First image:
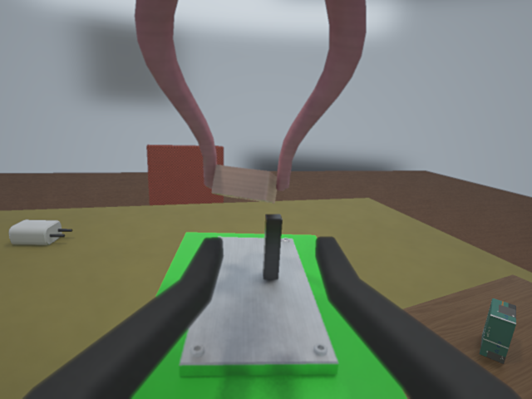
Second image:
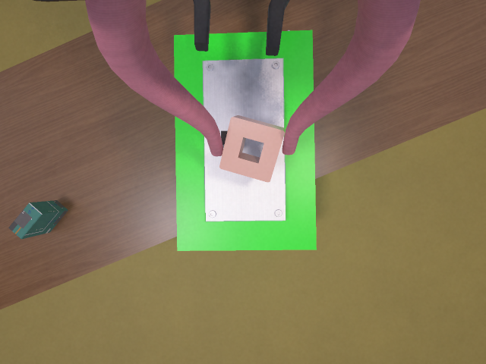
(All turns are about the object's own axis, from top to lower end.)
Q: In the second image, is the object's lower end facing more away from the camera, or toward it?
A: Away
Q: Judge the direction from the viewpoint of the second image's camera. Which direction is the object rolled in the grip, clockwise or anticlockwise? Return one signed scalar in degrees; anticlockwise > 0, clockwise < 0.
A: -16
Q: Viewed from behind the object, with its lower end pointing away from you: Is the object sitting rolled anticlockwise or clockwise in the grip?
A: Clockwise
